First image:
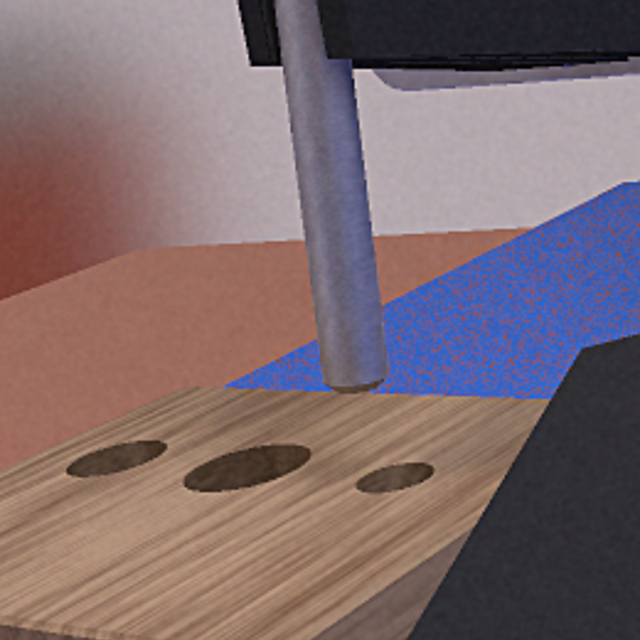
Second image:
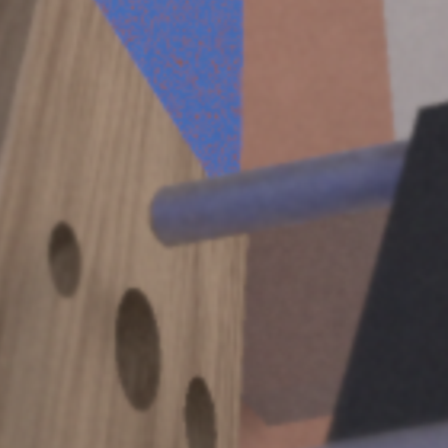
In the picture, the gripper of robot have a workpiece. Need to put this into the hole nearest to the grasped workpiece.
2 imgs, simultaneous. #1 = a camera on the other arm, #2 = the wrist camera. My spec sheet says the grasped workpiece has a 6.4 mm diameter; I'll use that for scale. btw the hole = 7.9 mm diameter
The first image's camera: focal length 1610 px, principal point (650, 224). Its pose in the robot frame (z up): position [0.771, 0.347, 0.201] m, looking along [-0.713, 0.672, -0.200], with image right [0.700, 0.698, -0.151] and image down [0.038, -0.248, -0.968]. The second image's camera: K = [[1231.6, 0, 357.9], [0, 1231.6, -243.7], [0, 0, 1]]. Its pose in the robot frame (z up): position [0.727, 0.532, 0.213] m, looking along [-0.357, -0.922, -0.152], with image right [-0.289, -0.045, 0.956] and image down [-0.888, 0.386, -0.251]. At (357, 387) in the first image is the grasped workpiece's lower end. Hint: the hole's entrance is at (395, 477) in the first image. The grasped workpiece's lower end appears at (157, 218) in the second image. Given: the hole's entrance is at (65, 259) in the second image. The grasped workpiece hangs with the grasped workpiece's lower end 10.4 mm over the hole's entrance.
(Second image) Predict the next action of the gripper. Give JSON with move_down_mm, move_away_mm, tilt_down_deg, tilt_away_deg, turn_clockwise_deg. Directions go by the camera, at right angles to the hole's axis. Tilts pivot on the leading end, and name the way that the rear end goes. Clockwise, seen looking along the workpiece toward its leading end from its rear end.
{"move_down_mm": 2.2, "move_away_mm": -1.6, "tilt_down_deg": -1, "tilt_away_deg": 4, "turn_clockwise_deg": 0}
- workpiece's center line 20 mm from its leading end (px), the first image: (332, 184)
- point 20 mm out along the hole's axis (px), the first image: (357, 284)
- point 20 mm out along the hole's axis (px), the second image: (238, 224)
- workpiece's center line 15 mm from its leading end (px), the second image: (284, 194)
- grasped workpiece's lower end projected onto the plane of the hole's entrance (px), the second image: (69, 236)
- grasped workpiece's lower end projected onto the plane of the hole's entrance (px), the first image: (377, 488)
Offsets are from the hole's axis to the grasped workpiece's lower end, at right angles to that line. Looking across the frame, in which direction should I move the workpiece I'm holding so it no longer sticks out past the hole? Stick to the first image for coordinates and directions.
To the right.
